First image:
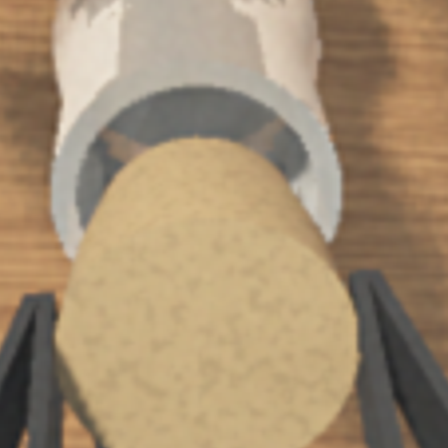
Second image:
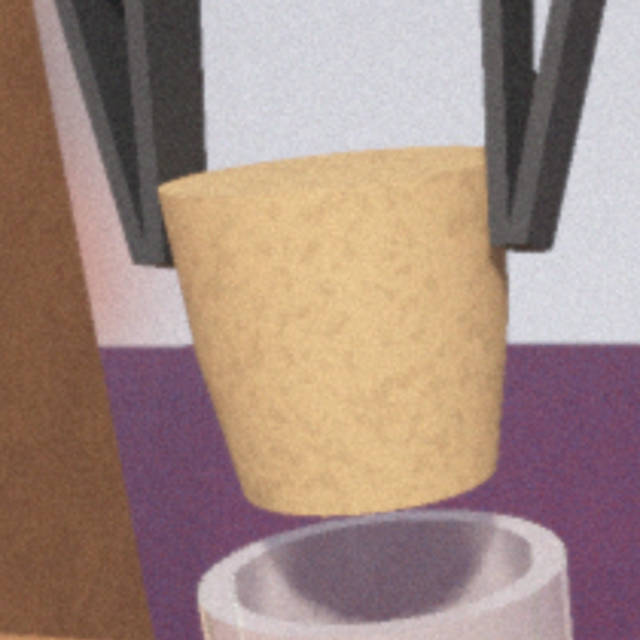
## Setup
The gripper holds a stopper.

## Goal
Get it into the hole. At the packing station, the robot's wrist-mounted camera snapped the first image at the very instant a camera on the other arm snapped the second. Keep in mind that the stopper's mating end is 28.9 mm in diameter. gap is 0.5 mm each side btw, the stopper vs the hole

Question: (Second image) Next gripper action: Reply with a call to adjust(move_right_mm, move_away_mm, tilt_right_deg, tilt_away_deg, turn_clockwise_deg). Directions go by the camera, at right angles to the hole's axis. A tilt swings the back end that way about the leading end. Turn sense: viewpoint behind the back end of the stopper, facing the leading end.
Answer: adjust(0.0, -0.1, 0, 0, 0)
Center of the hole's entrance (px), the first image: [197, 199]
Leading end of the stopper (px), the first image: [200, 232]
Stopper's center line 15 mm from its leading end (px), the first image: [204, 293]
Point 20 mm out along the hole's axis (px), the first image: [202, 274]
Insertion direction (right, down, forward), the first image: [-0.09, -0.48, 0.87]
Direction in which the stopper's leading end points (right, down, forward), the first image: [-0.09, -0.48, 0.87]
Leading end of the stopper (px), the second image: [370, 475]
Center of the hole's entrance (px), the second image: [382, 567]
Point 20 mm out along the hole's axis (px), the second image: [356, 363]
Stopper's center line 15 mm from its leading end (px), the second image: [350, 316]
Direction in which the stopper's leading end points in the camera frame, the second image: [0.09, 0.90, 0.42]
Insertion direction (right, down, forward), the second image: [0.09, 0.90, 0.42]
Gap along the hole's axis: 9.2 mm
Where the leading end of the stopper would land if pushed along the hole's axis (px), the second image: [382, 567]
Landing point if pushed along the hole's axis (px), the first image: [197, 199]
